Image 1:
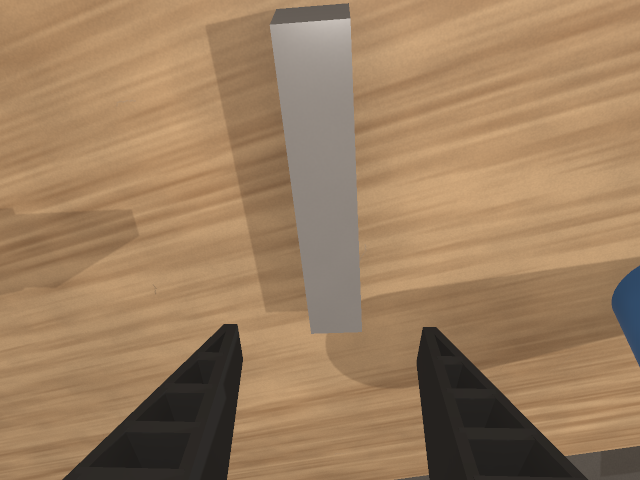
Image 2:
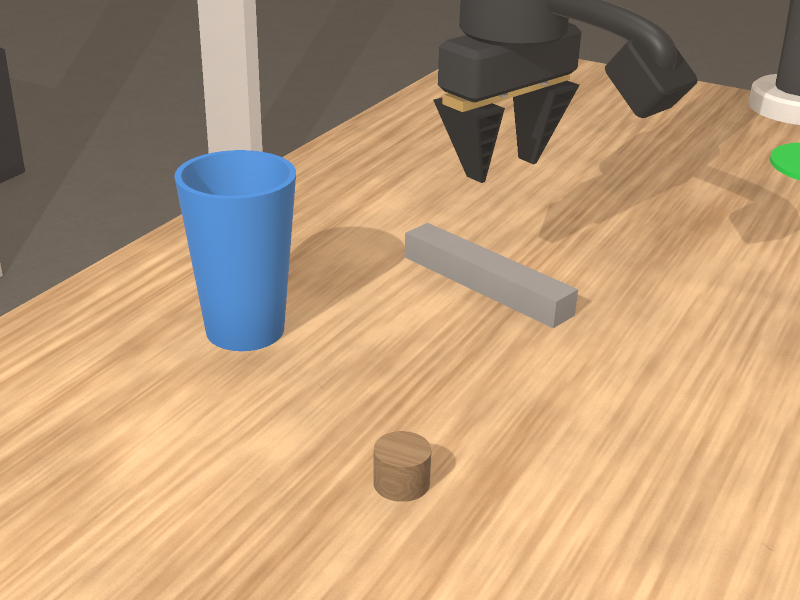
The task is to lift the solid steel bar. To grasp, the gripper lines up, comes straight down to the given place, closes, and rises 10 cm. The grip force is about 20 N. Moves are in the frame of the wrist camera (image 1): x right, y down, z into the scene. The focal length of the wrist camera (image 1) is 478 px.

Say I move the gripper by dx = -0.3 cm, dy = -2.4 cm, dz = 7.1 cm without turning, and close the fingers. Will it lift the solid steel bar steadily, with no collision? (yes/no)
yes

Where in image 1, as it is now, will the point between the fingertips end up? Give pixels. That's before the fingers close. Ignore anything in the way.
(318, 239)
